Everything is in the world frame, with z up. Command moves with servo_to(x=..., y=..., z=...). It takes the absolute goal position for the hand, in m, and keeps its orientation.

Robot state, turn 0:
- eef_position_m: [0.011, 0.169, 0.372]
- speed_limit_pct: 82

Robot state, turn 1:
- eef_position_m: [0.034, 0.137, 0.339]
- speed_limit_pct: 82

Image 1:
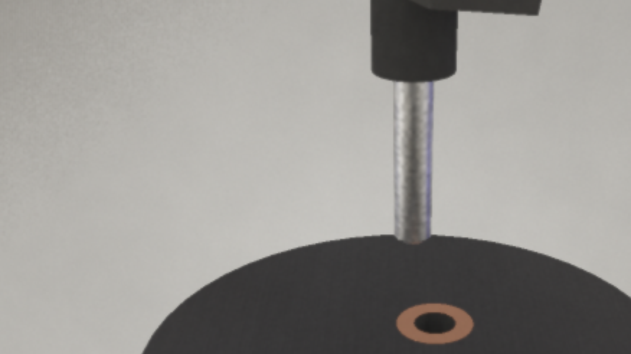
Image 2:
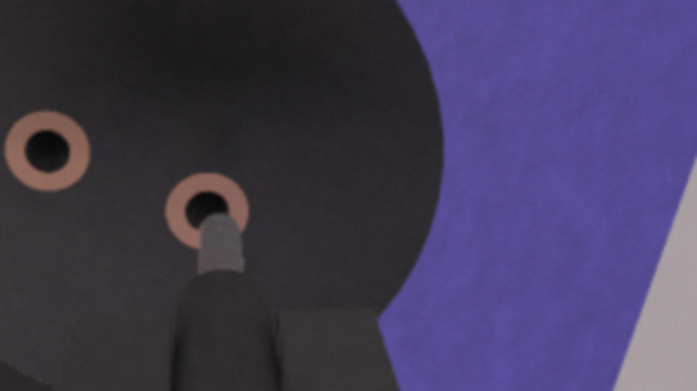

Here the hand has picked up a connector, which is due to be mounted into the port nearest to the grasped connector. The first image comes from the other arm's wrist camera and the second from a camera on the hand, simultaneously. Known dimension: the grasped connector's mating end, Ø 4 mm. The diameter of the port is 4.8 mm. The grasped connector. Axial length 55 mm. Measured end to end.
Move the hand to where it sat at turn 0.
servo_to(x=0.011, y=0.169, z=0.372)

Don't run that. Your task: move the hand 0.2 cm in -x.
servo_to(x=0.032, y=0.137, z=0.339)
